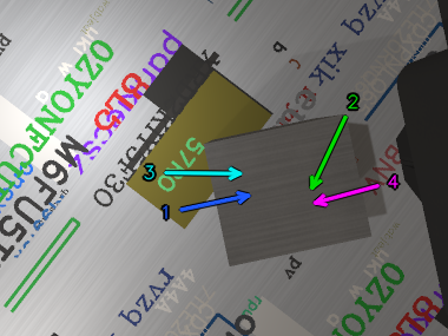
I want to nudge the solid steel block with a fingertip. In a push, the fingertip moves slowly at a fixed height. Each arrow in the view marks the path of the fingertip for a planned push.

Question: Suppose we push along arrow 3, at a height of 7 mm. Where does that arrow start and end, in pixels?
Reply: From (165, 172) to (239, 173)

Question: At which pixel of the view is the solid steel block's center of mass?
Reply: (278, 179)

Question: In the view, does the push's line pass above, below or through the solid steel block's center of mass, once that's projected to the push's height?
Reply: Through it

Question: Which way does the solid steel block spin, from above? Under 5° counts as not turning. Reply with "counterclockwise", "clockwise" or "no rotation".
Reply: no rotation
